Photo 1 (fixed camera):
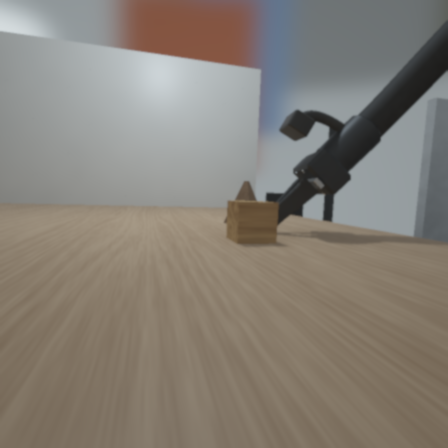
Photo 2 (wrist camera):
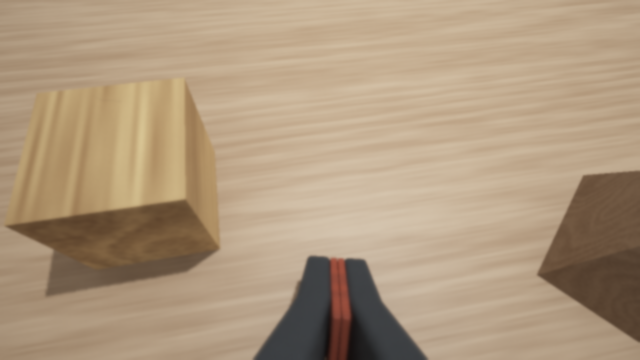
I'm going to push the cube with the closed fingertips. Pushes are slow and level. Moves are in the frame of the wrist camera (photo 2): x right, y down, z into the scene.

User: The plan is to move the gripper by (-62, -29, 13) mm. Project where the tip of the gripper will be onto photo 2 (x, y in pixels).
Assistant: (169, 199)

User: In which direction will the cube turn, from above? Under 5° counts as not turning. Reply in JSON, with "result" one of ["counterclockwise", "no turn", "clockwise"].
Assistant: {"result": "clockwise"}

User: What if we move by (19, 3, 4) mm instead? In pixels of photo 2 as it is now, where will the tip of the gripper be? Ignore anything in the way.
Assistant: (387, 289)
